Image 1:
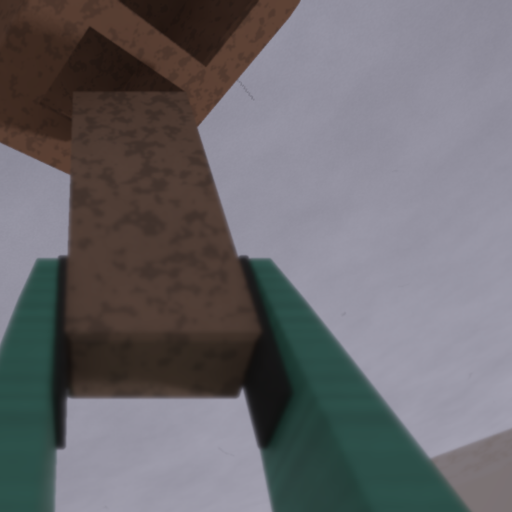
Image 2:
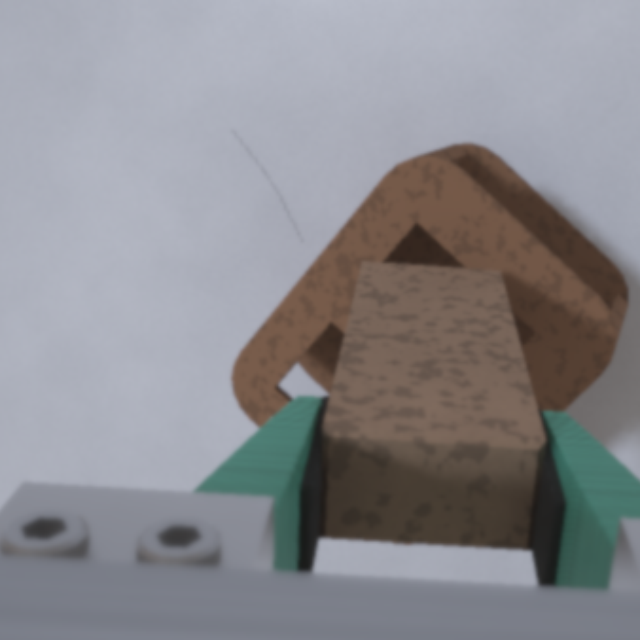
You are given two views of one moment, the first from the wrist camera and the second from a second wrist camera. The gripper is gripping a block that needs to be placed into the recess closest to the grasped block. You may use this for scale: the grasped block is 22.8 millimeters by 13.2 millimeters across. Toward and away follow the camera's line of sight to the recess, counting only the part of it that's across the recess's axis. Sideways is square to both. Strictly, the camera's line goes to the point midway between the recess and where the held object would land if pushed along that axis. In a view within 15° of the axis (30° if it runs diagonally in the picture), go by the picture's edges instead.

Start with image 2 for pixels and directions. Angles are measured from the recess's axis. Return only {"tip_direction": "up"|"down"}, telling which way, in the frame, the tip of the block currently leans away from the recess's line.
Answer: {"tip_direction": "up"}

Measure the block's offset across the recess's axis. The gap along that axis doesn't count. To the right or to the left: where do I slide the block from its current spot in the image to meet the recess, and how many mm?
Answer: To the right, 1.2 mm

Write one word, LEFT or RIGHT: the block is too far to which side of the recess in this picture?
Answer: LEFT

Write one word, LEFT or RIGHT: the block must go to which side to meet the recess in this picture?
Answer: RIGHT

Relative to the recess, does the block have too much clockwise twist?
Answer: No.

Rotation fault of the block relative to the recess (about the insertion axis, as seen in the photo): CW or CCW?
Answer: CCW

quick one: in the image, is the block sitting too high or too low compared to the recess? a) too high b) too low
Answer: a

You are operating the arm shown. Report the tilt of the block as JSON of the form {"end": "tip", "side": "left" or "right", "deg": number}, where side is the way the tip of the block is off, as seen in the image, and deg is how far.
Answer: {"end": "tip", "side": "left", "deg": 15}

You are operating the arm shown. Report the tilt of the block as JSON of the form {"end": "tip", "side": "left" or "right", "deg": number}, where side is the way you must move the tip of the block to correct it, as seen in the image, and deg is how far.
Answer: {"end": "tip", "side": "right", "deg": 15}
